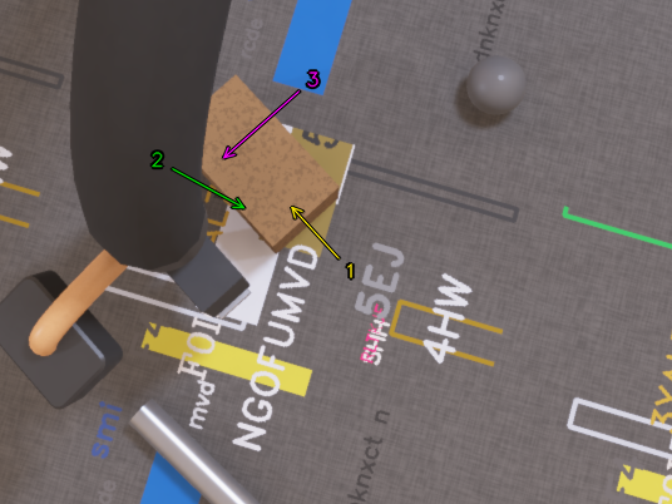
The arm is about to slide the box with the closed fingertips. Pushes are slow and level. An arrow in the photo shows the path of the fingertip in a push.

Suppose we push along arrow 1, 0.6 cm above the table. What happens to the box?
It slides along with almost no turn.
